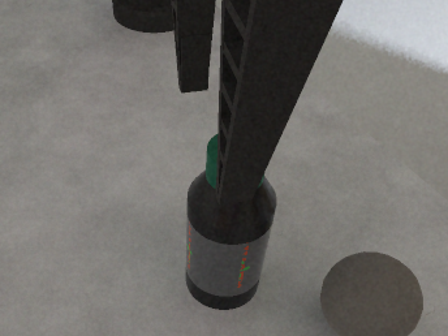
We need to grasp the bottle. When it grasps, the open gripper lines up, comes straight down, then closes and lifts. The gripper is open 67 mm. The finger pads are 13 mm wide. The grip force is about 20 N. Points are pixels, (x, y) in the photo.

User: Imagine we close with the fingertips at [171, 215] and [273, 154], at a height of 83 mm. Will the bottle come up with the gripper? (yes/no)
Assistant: yes
